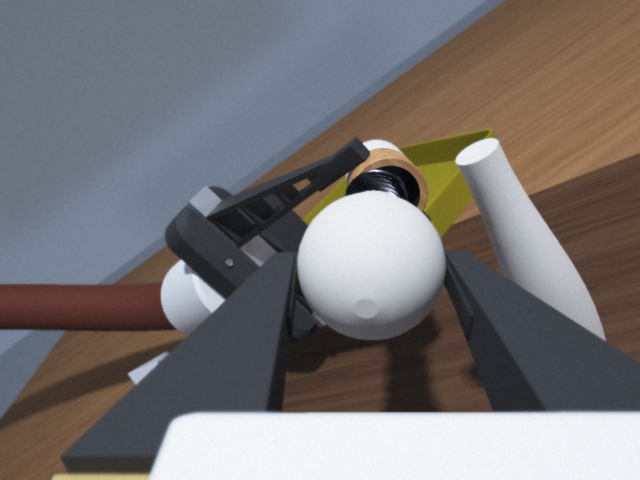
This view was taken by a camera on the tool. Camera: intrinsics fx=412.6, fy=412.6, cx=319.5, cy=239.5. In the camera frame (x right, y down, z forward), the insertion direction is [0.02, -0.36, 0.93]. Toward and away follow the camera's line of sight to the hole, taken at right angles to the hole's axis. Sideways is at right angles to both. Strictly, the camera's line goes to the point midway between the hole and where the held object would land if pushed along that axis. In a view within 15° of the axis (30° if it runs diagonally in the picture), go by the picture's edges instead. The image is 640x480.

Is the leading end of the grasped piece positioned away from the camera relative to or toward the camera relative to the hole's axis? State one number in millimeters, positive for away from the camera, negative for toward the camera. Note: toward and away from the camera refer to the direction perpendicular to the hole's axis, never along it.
-5
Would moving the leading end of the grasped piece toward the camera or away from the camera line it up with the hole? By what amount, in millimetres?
away, 5 mm
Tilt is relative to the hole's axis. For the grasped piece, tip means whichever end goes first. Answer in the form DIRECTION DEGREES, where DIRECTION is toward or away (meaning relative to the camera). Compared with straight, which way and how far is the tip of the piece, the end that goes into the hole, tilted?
toward 2
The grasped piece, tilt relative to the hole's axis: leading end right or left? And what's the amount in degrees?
right, 10 degrees
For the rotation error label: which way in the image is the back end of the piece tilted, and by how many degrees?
Left, 10°
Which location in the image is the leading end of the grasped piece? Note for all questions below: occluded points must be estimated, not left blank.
[376, 198]
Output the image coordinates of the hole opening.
[388, 196]
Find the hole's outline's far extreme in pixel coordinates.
[400, 223]
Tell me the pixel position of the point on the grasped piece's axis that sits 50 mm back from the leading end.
[370, 259]
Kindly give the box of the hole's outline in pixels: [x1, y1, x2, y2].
[357, 165, 420, 226]
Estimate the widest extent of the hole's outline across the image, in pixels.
64 px
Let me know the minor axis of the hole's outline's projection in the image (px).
59 px
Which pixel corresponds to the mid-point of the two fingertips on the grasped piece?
[368, 259]
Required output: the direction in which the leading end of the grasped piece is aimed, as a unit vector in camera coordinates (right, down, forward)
[0.16, -0.46, 0.88]
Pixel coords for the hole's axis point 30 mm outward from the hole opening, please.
[399, 218]
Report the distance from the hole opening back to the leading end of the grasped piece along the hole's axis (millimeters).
12 mm
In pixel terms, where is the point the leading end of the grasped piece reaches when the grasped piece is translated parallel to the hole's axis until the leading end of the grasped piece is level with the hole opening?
[373, 191]
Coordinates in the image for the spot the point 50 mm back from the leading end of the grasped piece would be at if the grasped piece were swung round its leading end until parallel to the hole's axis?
[395, 243]
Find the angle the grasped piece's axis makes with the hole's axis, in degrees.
10 degrees
